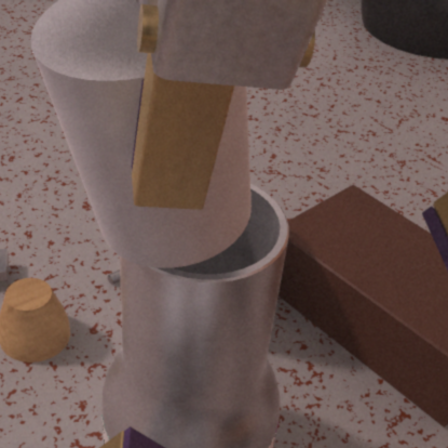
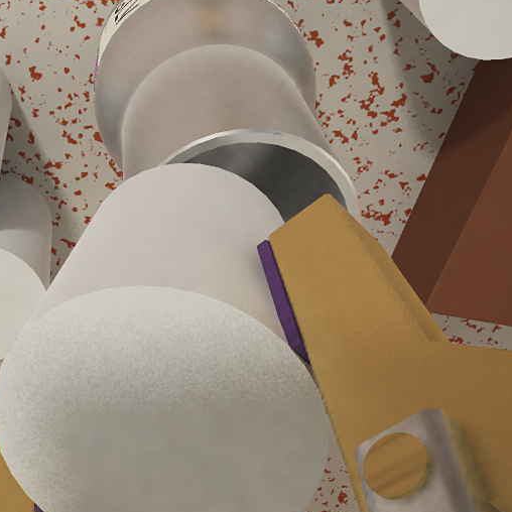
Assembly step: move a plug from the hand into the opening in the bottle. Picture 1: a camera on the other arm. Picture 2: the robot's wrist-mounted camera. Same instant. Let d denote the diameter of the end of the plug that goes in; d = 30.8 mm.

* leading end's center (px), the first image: [175, 212]
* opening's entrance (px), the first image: [204, 221]
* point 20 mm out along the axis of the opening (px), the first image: [210, 138]
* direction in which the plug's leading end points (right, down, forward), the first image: [0.13, 0.67, 0.73]
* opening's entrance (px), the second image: [241, 240]
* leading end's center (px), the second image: [186, 261]
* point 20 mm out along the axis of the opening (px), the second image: [262, 317]
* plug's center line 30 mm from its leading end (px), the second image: [164, 379]
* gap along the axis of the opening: 7 mm
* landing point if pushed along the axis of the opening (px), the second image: [182, 235]
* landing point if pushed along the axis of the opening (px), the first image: [174, 241]
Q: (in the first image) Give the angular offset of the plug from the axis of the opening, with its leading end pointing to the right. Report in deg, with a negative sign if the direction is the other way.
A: 10
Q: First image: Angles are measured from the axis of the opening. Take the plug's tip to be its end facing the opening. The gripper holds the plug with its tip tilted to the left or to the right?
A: The tip is tilted to the right.
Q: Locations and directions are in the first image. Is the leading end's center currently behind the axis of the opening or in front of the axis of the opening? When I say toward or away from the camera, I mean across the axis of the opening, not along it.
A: in front
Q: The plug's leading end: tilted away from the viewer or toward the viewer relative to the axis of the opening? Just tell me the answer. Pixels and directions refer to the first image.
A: away
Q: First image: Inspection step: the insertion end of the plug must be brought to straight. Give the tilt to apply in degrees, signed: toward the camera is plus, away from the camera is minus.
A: 4°
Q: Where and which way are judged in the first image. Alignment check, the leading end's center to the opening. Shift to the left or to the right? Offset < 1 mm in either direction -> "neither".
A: right
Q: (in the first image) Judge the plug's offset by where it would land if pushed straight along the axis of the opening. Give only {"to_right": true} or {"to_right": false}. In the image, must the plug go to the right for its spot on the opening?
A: {"to_right": true}
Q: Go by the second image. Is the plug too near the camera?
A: Yes
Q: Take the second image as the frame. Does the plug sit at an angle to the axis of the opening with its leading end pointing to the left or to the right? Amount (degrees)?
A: right, 8°
